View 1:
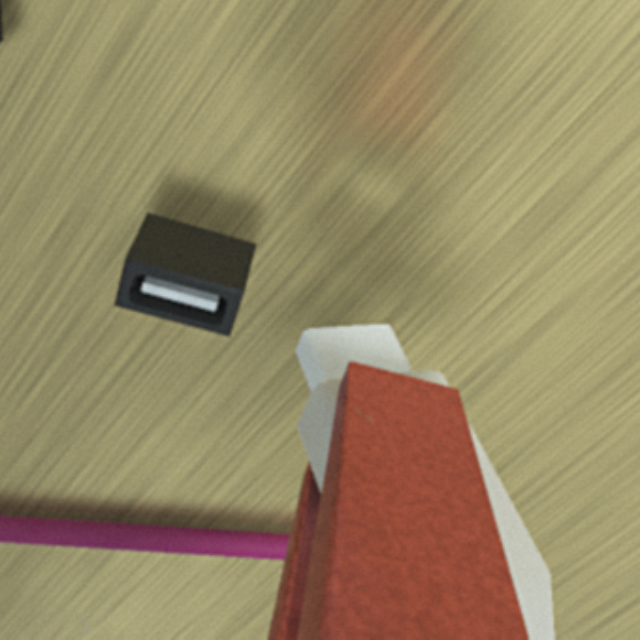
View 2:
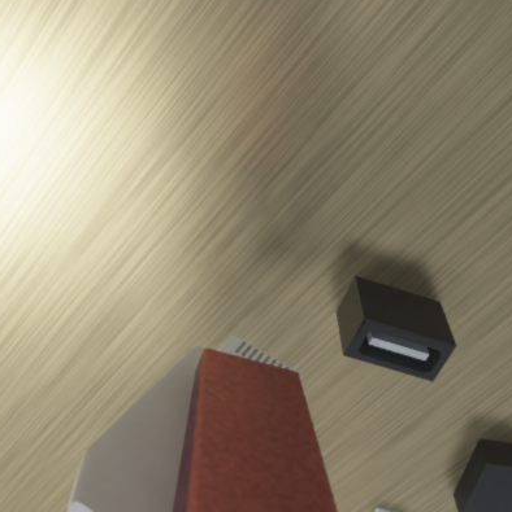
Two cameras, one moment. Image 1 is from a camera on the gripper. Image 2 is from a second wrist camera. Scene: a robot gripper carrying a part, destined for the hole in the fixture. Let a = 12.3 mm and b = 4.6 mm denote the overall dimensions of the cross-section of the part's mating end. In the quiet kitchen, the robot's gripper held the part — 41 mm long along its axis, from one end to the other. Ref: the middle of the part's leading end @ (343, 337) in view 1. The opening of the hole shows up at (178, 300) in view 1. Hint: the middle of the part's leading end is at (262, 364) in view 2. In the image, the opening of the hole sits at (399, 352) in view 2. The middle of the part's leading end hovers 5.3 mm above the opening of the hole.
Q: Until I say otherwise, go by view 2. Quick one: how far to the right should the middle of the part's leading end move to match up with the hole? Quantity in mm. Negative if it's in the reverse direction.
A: 21.2

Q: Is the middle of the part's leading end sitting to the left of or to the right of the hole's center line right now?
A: left

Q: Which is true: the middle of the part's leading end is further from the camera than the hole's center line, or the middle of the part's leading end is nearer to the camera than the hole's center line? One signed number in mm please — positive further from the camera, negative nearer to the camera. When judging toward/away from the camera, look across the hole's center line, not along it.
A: -5.4

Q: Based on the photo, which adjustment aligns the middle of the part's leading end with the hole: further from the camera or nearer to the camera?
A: further

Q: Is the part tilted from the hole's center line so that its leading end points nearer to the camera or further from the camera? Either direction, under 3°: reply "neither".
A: further

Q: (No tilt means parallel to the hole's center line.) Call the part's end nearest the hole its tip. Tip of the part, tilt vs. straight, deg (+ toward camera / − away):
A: -17°

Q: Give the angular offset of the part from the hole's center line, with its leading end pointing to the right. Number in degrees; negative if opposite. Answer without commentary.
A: 20

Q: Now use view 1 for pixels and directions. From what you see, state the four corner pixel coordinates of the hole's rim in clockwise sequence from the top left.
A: (133, 272), (229, 299), (220, 327), (126, 302)

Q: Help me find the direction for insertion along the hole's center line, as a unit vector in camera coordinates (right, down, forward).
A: [0.01, -0.49, 0.87]

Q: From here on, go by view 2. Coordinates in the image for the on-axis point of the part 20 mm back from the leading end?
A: (204, 436)

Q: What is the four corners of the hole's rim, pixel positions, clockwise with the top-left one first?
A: (369, 329), (443, 352), (429, 374), (356, 353)

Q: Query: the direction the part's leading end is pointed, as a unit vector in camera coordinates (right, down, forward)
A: [0.41, -0.25, 0.88]

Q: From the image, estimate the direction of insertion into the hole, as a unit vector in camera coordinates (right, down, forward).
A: [0.03, -0.49, 0.87]

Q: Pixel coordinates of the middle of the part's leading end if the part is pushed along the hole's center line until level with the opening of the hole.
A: (261, 341)

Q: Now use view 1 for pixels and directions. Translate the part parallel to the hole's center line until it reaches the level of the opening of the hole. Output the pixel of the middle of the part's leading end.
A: (345, 311)

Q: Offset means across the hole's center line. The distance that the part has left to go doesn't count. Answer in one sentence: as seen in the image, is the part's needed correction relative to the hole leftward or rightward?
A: Its needed correction is leftward.

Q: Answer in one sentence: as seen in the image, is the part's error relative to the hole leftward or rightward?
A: Its error is rightward.
